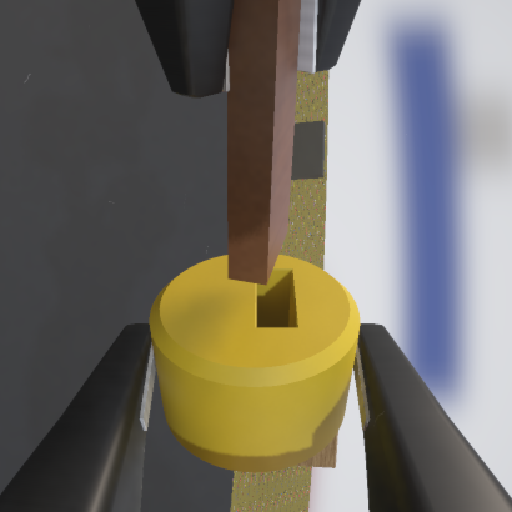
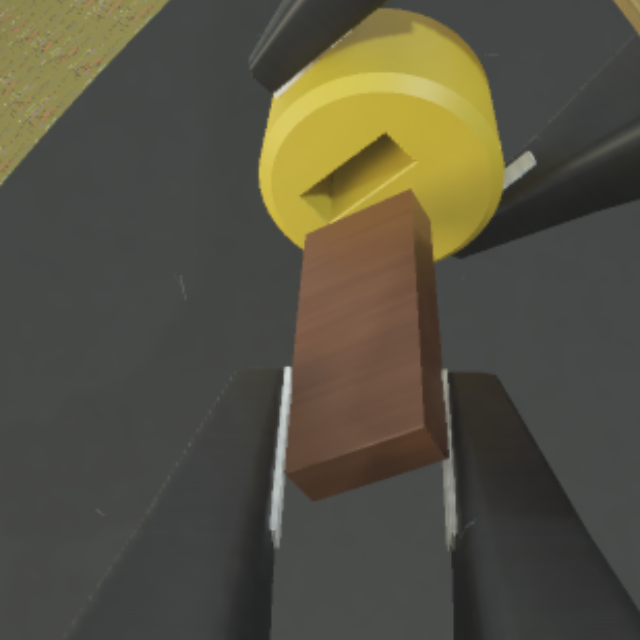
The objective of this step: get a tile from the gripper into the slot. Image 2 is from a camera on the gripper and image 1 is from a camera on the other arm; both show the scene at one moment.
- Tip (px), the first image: [259, 254]
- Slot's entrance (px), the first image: [275, 295]
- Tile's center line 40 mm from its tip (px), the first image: [267, 29]
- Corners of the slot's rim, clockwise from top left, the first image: [256, 269], [291, 269], [296, 326], [256, 326]
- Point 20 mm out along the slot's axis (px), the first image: [277, 200]
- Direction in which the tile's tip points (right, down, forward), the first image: [-0.02, 0.79, 0.62]
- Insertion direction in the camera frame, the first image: [0.00, 0.81, 0.59]
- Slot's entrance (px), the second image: [356, 180]
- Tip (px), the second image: [367, 226]
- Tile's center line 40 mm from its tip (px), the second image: [365, 425]
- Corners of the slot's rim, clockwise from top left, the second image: [299, 197], [385, 133], [415, 162], [329, 223]
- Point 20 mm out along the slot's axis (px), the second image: [353, 261]
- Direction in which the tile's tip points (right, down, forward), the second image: [-0.02, -0.69, 0.72]
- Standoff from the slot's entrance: 9 mm
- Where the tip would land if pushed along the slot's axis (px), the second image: [368, 191]
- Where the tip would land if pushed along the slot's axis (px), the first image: [259, 295]
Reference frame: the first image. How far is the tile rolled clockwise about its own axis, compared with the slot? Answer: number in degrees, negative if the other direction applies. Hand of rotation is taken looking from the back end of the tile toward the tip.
13.6
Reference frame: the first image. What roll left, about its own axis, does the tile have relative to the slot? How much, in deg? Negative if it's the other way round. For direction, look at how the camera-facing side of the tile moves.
13.6
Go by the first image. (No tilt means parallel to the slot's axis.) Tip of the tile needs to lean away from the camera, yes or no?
No
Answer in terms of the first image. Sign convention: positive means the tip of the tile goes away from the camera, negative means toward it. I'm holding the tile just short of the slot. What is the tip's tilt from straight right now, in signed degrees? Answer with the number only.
1.7
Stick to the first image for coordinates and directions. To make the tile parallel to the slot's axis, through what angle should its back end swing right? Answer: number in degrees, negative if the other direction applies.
-1.3
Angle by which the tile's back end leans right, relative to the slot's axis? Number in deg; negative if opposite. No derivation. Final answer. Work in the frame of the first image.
1.3
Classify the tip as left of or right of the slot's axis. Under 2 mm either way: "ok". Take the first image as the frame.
Left
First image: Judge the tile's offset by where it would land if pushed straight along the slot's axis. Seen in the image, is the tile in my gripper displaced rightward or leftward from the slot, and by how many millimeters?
Leftward, 3 mm
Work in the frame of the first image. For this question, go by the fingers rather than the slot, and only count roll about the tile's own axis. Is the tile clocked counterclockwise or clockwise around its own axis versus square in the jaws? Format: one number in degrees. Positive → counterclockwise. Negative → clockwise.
29.3
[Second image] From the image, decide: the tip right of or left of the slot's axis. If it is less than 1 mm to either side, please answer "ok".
Right
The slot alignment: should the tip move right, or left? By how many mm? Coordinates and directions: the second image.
Left, 2 mm
